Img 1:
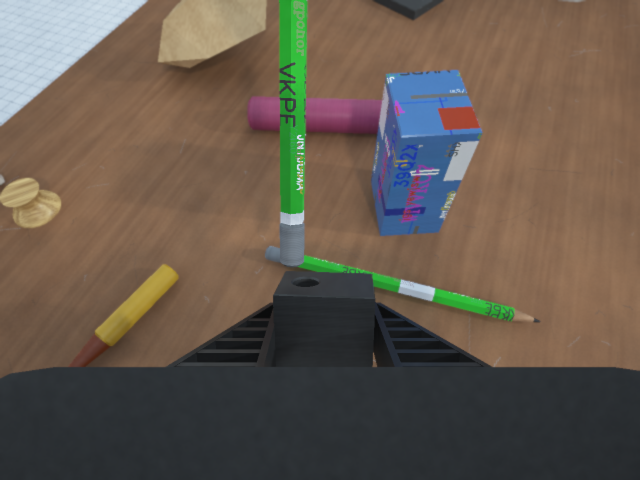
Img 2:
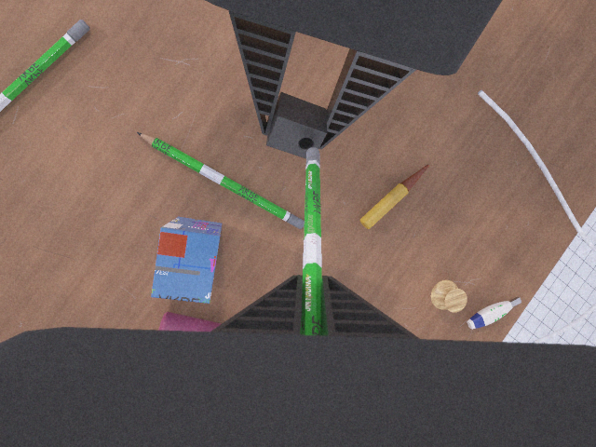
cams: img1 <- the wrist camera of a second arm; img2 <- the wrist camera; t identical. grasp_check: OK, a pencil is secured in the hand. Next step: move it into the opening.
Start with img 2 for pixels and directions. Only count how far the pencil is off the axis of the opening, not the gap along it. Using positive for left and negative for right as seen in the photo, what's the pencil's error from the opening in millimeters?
-4.4 mm

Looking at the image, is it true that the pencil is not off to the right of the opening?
No

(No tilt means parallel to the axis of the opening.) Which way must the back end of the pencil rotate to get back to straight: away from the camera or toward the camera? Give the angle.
Away from the camera, 7°

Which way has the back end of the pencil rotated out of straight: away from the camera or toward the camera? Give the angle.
Toward the camera, 7°
